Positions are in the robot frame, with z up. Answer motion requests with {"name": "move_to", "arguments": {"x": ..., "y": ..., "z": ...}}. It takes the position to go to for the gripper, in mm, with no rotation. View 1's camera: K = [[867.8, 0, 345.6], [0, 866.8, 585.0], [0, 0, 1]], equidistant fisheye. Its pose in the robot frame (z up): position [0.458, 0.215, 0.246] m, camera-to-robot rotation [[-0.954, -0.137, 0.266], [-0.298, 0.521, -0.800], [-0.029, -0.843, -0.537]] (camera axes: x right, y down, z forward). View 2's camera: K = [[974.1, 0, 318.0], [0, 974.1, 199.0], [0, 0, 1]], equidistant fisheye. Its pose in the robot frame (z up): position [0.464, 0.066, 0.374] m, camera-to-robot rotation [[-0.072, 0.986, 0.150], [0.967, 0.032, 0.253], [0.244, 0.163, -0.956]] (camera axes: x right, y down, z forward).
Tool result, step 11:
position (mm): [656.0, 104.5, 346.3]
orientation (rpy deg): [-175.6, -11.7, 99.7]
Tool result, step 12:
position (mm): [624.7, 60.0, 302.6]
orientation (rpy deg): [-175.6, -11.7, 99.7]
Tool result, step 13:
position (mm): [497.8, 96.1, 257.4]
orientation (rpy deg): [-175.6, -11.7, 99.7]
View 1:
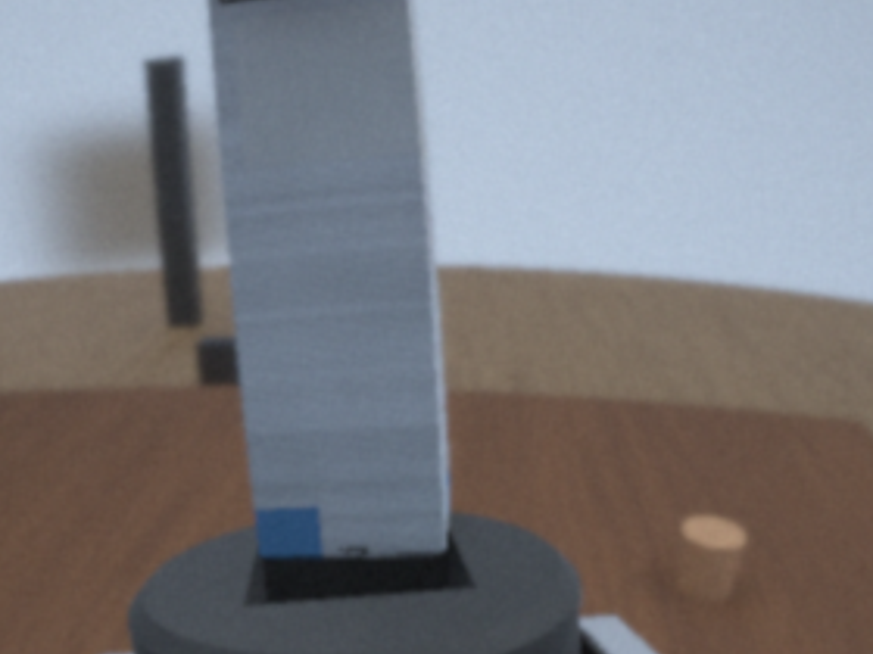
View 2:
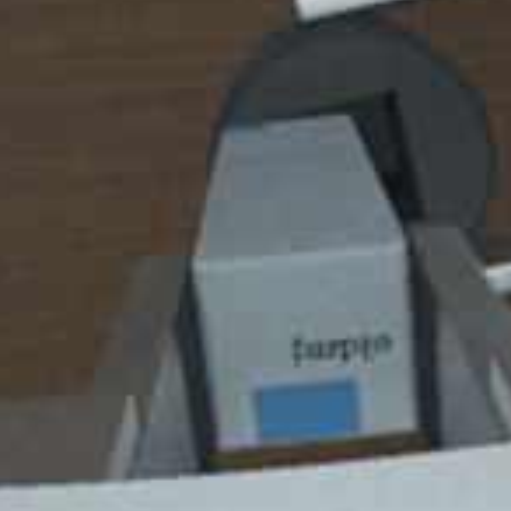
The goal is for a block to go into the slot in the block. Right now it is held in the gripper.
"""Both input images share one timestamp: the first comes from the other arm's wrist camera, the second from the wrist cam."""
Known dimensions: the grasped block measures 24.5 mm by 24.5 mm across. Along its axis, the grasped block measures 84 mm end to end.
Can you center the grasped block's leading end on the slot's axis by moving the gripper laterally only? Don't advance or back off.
{"name": "move_to", "arguments": {"x": 495.7, "y": 106.2, "z": 259.6}}

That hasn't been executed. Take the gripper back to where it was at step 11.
{"name": "move_to", "arguments": {"x": 656.0, "y": 104.5, "z": 346.3}}
